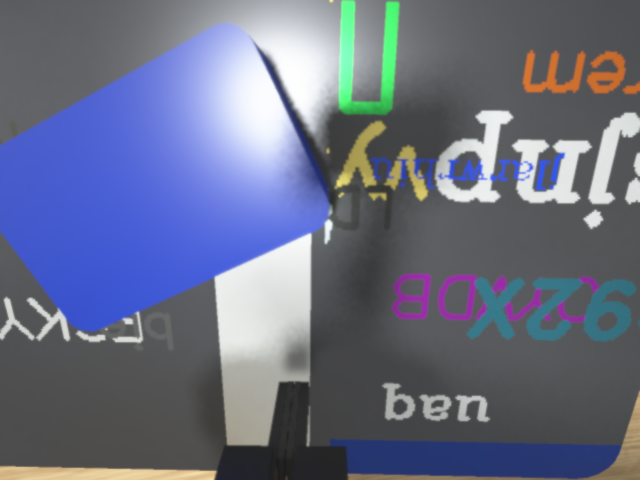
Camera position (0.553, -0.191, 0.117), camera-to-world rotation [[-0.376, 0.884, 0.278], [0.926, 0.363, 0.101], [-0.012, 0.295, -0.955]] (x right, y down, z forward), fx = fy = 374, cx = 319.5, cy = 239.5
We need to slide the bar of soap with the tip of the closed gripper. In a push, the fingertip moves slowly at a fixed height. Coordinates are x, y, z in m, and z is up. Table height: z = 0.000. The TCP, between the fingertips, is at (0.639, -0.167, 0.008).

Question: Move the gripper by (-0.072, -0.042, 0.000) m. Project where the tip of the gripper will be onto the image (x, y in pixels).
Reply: (244, 148)

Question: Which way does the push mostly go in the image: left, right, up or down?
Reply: up

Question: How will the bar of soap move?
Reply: It slides, and turns counterclockwise by about 35° (seen from above).
